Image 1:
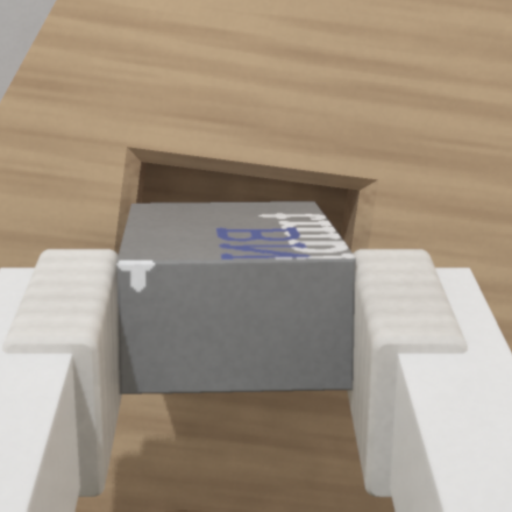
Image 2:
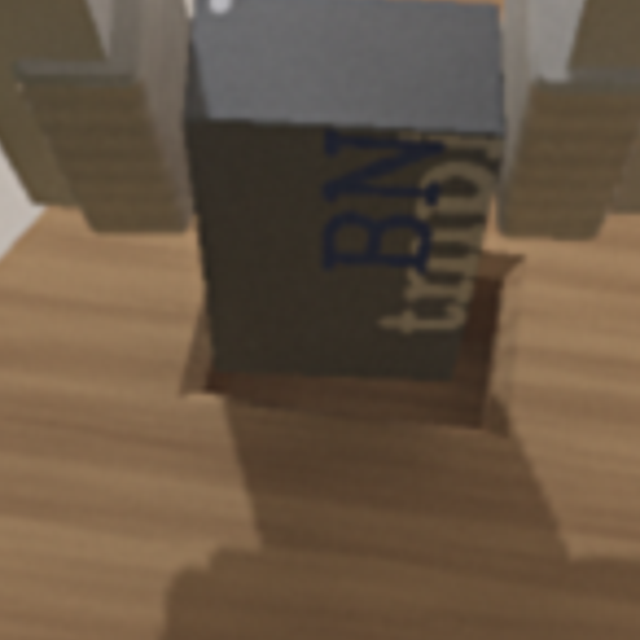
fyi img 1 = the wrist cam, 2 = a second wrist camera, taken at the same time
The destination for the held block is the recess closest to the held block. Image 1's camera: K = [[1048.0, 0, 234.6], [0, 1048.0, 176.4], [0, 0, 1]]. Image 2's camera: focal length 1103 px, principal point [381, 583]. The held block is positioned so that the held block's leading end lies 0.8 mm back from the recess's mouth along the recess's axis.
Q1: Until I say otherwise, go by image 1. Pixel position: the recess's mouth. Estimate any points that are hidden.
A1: [241, 249]
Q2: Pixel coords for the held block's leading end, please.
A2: [223, 253]
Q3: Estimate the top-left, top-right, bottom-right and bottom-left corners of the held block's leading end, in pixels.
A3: [131, 203], [314, 201], [312, 303], [133, 306]
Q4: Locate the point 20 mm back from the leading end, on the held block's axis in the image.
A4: [230, 292]
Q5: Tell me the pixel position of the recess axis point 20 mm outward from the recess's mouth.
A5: [244, 284]
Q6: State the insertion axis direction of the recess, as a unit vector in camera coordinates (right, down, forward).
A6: [-0.01, -0.13, 0.99]
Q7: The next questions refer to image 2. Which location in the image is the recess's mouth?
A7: [358, 323]
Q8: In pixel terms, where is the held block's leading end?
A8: [335, 321]
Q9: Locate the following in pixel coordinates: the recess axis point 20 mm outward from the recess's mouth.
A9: [359, 187]
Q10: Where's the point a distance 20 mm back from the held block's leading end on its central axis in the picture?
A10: [341, 187]
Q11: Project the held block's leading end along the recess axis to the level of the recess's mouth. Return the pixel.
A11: [335, 326]
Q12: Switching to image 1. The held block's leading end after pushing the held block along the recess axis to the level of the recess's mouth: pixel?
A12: [223, 252]
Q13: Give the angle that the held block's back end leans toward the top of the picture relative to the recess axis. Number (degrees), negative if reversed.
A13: -1
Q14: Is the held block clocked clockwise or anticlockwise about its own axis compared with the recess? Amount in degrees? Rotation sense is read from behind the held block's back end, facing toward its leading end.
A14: 8 degrees anticlockwise
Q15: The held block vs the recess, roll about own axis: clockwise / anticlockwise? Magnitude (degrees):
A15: 8 degrees anticlockwise
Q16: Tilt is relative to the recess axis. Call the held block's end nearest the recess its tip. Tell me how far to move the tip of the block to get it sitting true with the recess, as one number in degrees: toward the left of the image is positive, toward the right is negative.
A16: -2°
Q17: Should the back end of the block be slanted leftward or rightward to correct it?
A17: It should be slanted leftward.
